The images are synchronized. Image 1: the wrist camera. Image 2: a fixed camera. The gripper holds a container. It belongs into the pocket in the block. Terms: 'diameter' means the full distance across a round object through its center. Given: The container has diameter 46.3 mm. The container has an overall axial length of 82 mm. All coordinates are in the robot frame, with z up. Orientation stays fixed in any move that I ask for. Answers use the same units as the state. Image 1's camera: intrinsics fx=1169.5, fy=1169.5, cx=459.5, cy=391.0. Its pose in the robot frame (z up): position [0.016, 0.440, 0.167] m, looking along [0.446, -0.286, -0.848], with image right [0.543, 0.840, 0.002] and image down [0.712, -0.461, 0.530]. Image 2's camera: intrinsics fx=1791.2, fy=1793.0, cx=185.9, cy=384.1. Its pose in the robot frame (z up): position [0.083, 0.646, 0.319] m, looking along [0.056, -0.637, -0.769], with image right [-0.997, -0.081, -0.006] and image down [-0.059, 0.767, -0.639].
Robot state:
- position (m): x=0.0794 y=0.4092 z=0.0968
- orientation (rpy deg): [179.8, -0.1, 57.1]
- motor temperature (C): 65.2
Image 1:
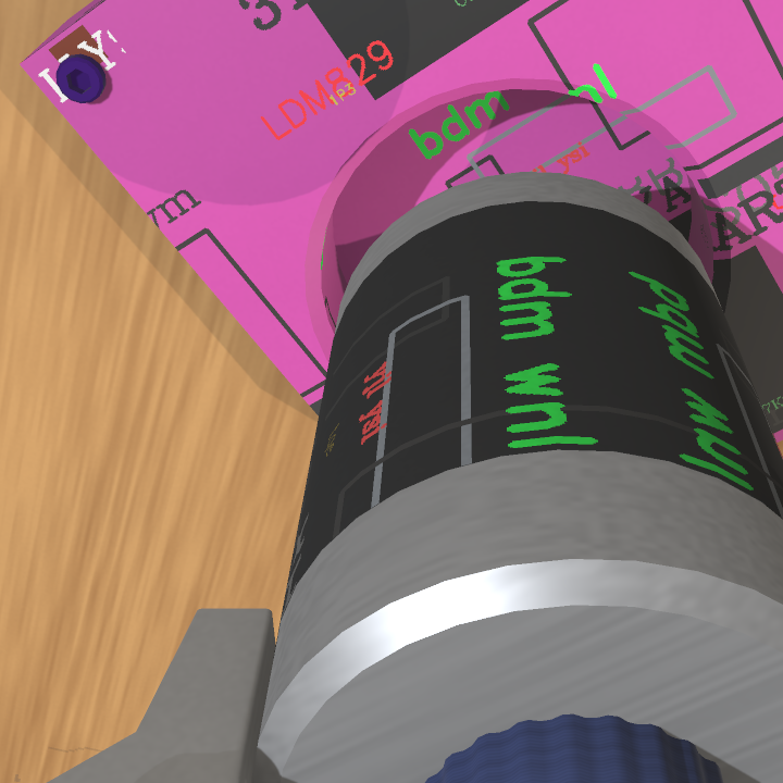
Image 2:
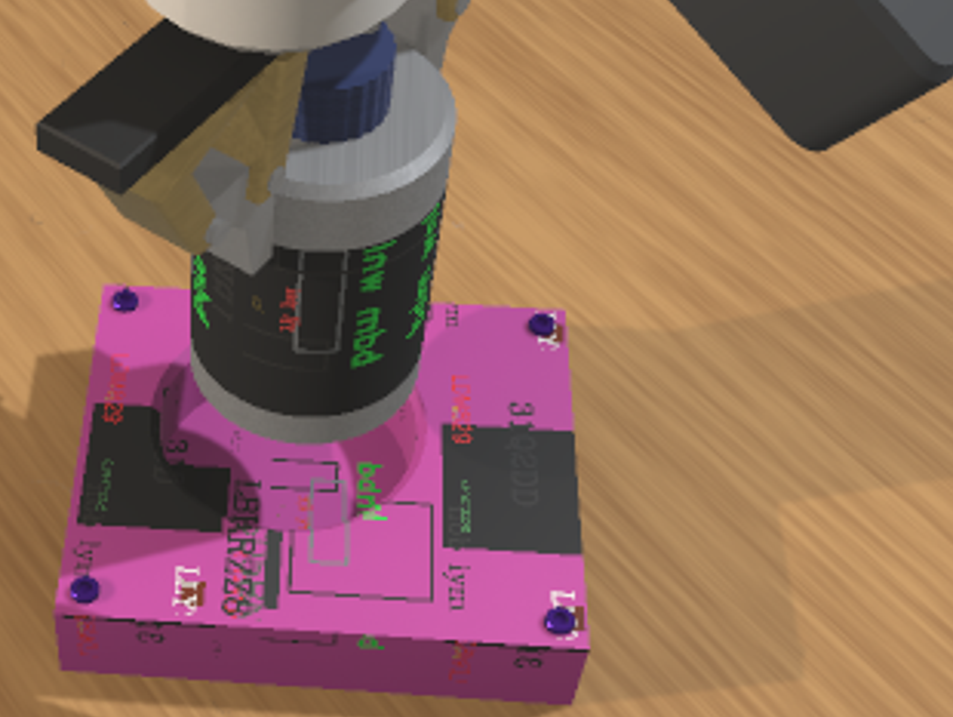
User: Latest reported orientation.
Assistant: [179.8, -0.1, 57.1]

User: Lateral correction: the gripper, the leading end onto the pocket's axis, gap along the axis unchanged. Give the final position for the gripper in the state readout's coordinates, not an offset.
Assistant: x=0.0819 y=0.4075 z=0.0968
